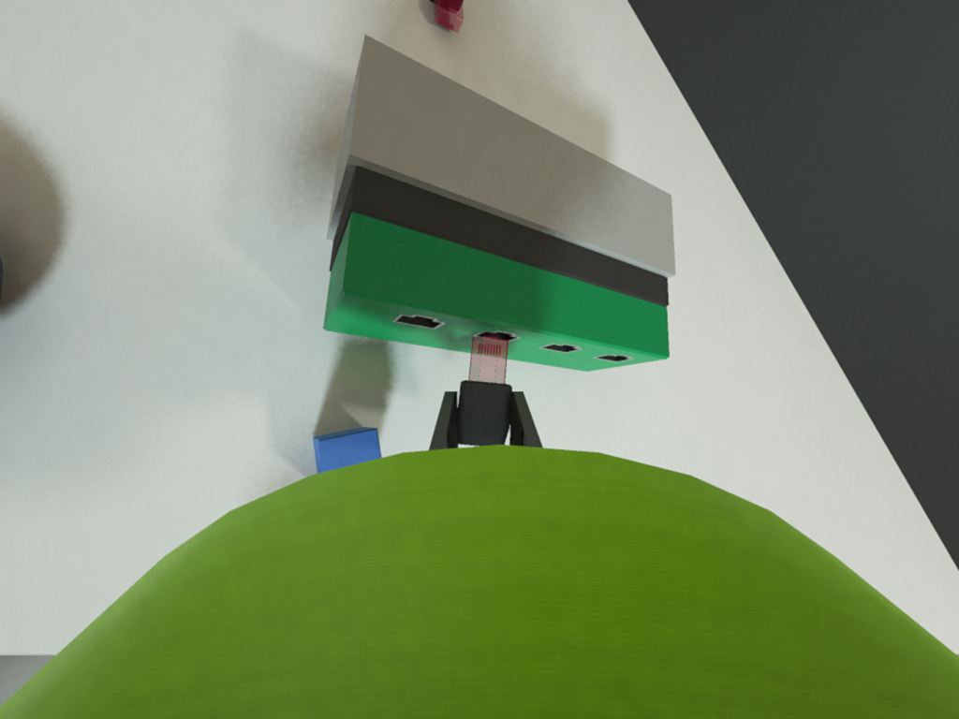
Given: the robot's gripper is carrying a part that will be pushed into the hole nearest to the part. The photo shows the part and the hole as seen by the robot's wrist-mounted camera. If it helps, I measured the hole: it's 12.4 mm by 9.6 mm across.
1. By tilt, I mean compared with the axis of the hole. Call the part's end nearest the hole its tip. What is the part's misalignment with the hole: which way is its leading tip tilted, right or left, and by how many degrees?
Right, 2.5 degrees

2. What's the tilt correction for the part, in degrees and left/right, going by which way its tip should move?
2.5° left

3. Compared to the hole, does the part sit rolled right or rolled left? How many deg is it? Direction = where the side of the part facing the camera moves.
left, 28.4°

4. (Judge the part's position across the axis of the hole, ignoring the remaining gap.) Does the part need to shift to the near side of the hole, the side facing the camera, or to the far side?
far

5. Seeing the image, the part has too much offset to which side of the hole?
The left

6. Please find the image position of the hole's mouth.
(496, 336)

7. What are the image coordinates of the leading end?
(490, 340)

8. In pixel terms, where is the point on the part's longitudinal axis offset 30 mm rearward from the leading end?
(482, 431)

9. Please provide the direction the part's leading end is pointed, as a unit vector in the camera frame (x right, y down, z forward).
[0.09, -0.97, 0.21]

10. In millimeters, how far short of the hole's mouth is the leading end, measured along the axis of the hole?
2.0 mm

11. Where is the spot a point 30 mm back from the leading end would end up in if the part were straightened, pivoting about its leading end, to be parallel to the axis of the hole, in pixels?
(486, 432)

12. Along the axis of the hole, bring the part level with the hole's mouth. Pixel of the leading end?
(490, 334)
